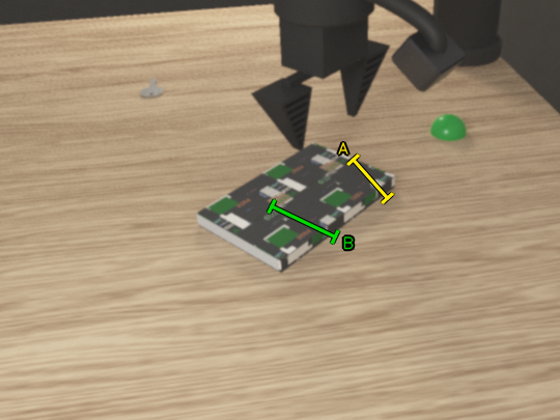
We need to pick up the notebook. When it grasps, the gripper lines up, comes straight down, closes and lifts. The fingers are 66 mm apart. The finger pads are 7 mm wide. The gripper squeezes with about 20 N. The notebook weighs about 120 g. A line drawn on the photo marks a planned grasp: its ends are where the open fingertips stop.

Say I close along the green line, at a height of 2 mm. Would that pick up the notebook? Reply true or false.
false
